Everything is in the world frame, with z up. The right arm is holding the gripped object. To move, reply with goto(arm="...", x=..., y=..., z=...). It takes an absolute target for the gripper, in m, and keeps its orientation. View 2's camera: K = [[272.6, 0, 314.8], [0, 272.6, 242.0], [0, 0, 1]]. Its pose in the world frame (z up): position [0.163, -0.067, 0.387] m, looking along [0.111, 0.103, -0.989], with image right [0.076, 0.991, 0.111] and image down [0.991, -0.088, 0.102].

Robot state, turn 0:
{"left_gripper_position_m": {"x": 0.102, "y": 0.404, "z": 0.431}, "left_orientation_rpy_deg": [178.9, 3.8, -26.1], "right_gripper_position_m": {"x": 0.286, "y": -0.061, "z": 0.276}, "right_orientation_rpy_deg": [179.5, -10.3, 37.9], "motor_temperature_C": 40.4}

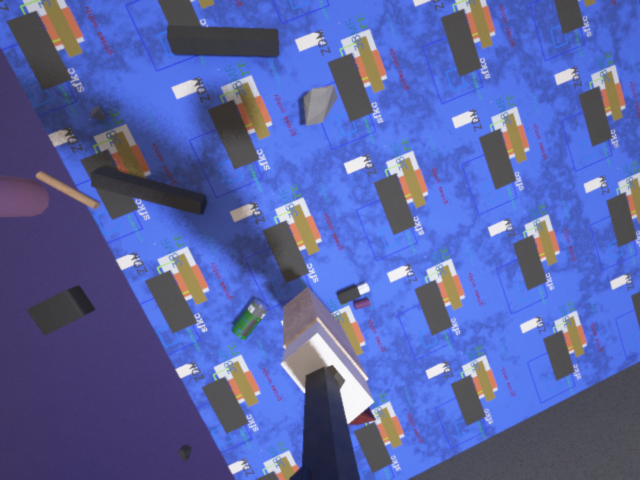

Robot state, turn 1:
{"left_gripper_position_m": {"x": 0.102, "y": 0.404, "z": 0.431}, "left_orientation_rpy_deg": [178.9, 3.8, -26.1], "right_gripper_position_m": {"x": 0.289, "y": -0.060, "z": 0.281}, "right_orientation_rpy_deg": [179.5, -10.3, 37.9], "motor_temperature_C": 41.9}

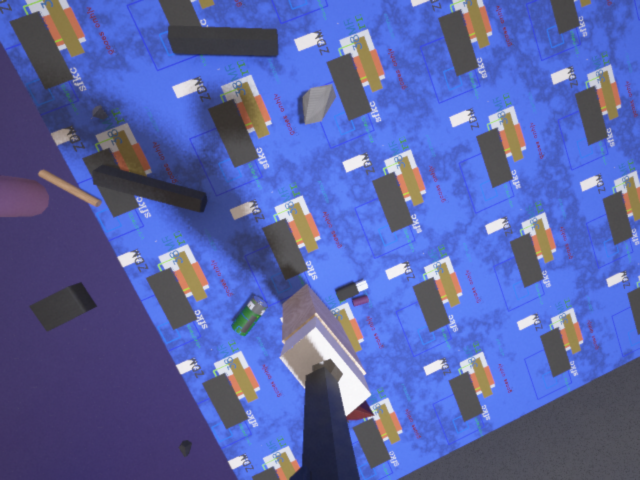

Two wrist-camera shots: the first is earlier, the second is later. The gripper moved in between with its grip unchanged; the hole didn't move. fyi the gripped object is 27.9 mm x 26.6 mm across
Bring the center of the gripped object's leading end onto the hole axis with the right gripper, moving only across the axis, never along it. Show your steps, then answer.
Now at {"x": 0.289, "y": -0.060, "z": 0.281}
Move by {"x": -0.003, "y": 0.005, "z": 0.000}
x: 0.289 - 0.003 = 0.286
y: -0.060 + 0.005 = -0.055
z: 0.281 + 0.000 = 0.281
Answer: goto(arm="right", x=0.286, y=-0.055, z=0.281)

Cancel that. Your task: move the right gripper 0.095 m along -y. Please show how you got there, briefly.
Now at {"x": 0.289, "y": -0.060, "z": 0.281}
Move by {"x": 0.000, "y": -0.095, "z": 0.000}
x: 0.289 + 0.000 = 0.289
y: -0.060 - 0.095 = -0.155
z: 0.281 + 0.000 = 0.281
Answer: goto(arm="right", x=0.289, y=-0.155, z=0.281)

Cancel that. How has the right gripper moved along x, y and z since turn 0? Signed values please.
{"x": 0.003, "y": 0.001, "z": 0.005}
